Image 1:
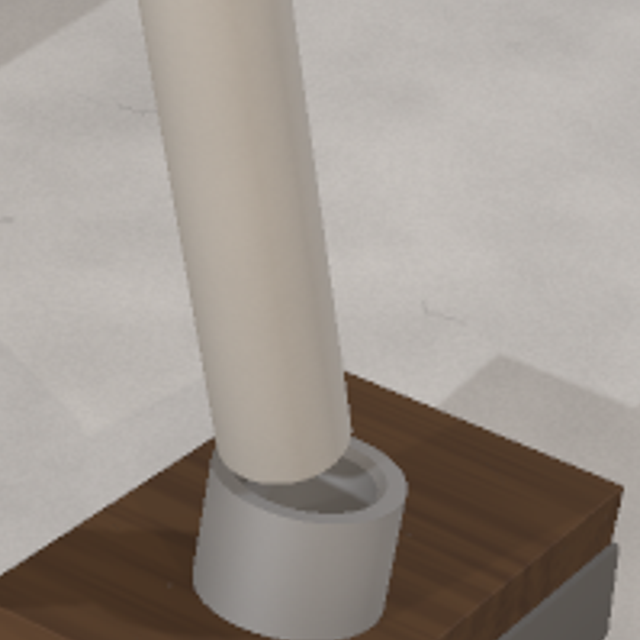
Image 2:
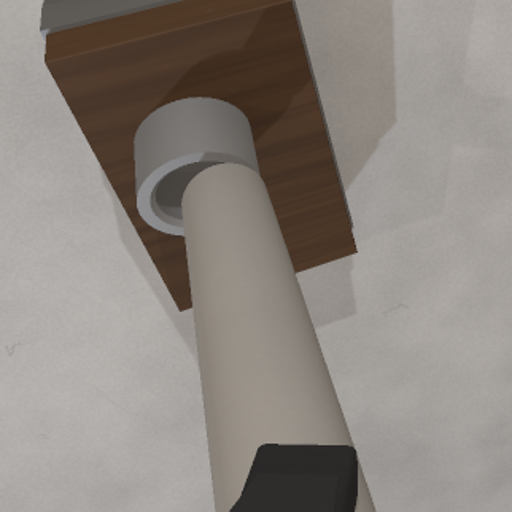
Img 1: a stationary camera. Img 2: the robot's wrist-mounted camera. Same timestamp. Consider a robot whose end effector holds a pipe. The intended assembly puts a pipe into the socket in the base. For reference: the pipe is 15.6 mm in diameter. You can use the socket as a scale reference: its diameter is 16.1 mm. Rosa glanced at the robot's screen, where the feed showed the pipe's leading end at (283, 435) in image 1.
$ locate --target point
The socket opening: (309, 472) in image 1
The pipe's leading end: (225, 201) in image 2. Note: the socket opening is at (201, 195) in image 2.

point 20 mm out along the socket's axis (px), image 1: (337, 317)
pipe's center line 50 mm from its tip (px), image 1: (229, 93)
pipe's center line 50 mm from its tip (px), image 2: (260, 360)
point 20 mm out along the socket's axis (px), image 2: (211, 280)
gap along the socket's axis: 3 mm
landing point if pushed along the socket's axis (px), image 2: (223, 189)
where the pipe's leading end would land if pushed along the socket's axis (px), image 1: (279, 458)
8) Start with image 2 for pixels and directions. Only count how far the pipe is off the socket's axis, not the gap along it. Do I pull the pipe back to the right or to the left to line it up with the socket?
left
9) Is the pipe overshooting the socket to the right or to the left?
right
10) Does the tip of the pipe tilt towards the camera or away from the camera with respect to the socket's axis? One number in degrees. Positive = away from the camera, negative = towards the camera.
22
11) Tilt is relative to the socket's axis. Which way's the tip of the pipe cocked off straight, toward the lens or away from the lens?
Away
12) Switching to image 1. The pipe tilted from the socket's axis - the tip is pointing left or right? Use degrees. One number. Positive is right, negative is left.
14
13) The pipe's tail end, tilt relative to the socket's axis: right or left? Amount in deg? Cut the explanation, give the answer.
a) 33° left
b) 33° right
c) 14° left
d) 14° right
c
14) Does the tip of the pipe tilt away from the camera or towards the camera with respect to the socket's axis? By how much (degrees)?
away, 17°
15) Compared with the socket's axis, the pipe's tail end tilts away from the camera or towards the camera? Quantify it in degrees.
towards, 17°
